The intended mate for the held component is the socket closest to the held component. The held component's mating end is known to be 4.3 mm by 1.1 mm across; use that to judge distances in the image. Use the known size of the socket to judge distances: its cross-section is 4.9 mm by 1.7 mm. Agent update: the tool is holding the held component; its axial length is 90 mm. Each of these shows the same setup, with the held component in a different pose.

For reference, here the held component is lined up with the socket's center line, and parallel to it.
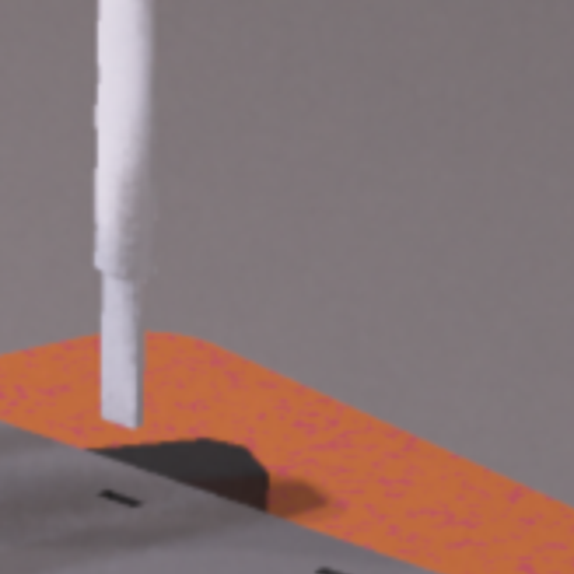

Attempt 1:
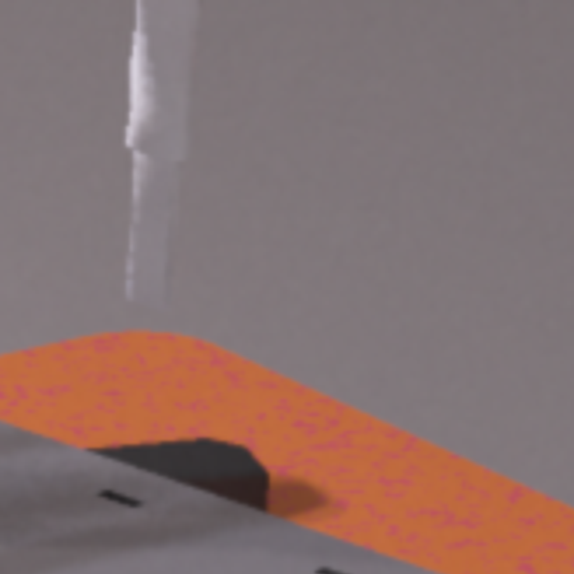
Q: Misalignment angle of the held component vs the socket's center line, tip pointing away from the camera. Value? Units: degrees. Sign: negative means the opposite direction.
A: +4

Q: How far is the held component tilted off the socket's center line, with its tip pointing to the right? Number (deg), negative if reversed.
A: -2

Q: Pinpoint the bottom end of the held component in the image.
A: (147,303)

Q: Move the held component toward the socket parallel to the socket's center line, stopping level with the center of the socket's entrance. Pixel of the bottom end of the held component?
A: (143,510)

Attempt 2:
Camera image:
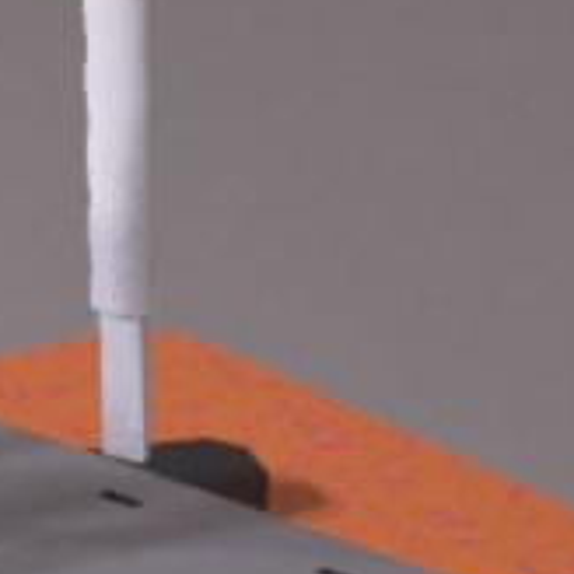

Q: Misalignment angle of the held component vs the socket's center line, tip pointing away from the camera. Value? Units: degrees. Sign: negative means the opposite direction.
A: +2

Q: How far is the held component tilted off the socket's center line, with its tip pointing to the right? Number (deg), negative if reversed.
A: +2

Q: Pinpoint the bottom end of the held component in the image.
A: (126,456)

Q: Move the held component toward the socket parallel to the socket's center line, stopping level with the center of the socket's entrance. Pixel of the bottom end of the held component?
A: (125,493)
